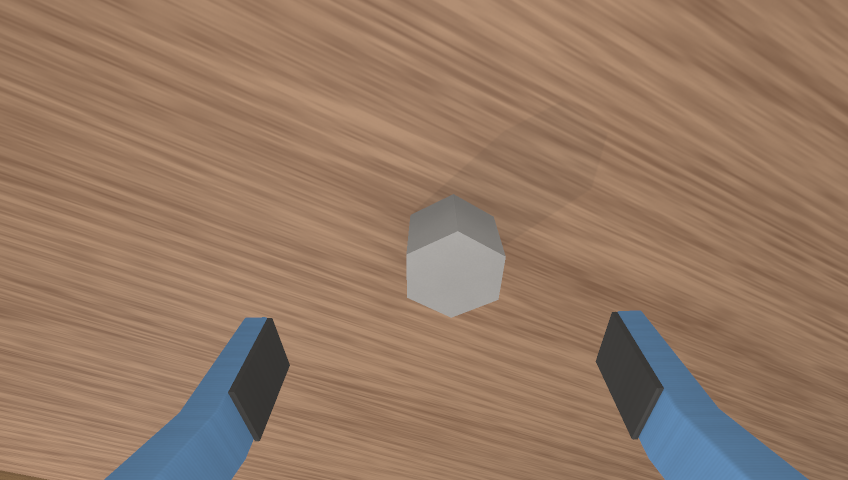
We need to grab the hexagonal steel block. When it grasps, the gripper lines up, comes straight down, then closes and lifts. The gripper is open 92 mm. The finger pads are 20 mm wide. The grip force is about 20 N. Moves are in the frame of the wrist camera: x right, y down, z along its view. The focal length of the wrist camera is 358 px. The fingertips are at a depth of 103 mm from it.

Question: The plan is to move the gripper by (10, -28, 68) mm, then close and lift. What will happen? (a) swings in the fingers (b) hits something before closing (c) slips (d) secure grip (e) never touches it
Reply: d

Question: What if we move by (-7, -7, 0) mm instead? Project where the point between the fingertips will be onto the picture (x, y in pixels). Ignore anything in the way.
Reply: (415, 316)

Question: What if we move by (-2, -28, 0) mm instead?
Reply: (433, 241)

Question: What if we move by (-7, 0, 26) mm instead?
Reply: (416, 319)

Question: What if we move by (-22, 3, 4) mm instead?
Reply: (364, 346)
